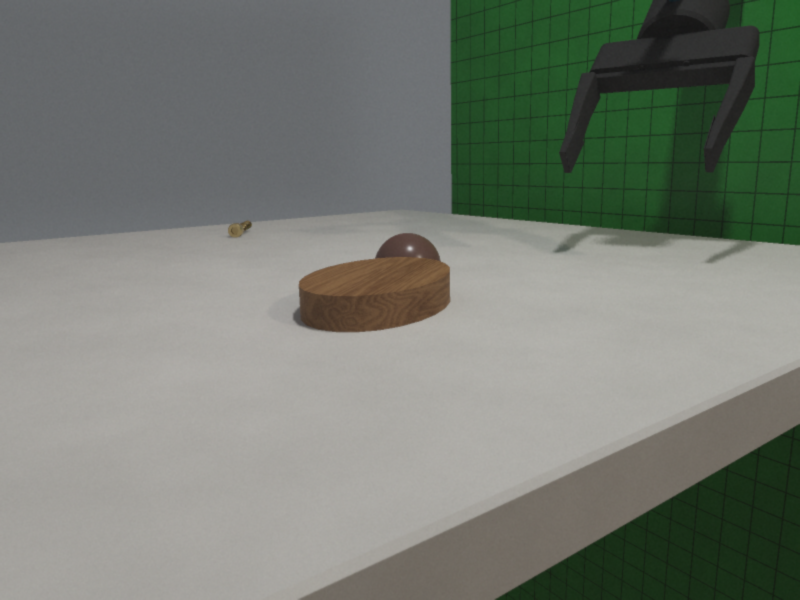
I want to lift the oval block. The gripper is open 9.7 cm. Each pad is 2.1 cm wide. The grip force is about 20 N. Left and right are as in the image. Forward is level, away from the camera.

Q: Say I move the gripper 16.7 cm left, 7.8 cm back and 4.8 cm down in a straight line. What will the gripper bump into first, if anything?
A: Nothing
